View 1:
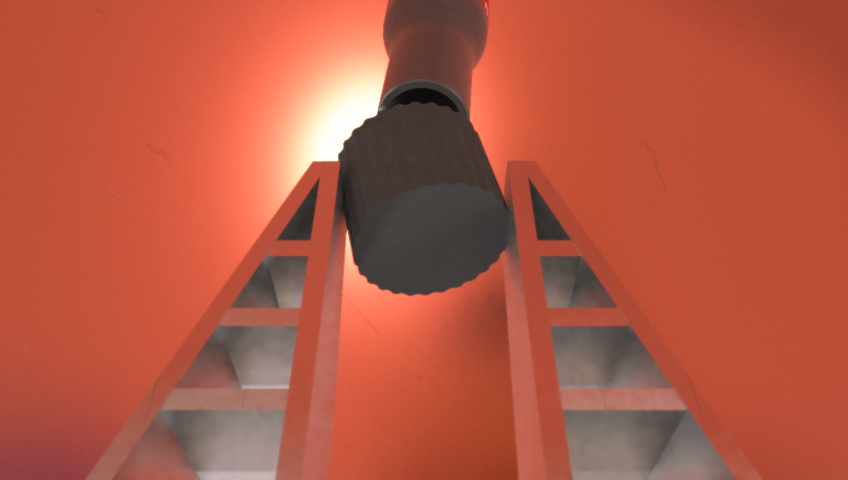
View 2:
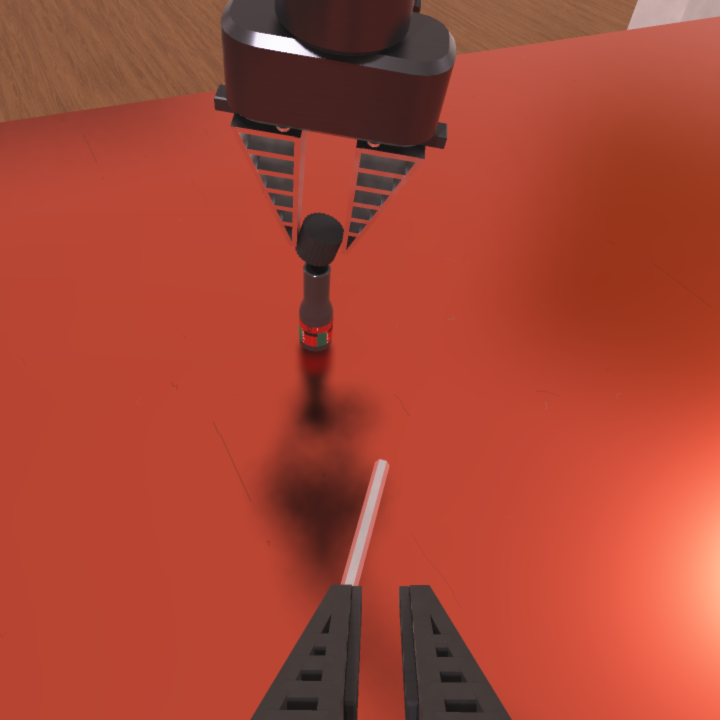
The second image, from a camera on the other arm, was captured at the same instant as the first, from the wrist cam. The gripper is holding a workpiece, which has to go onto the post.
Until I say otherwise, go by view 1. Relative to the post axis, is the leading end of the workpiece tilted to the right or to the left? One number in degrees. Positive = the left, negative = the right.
17
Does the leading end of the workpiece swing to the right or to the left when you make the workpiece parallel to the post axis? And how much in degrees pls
17 degrees right
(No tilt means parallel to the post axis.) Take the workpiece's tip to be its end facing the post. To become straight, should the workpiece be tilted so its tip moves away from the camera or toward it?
It should be tilted so its tip moves away from the camera.
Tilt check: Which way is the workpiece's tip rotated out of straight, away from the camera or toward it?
The tip is rotated 5° toward the camera.
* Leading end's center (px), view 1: [409, 162]
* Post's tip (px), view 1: [422, 122]
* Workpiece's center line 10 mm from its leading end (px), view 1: [424, 212]
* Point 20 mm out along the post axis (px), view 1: [411, 203]
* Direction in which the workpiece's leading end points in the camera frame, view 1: [-0.21, -0.72, 0.66]
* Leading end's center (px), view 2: [315, 250]
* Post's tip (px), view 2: [317, 267]
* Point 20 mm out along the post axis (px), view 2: [317, 234]
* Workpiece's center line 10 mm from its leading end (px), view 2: [320, 236]
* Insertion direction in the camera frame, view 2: [-0.07, 0.67, 0.74]
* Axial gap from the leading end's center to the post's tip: 10.6 mm
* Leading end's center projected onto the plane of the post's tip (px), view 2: [314, 267]
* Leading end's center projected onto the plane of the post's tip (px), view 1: [415, 122]
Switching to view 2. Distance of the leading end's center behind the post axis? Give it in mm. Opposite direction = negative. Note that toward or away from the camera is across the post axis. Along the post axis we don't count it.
0.1
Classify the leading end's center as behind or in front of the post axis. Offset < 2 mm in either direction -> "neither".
neither
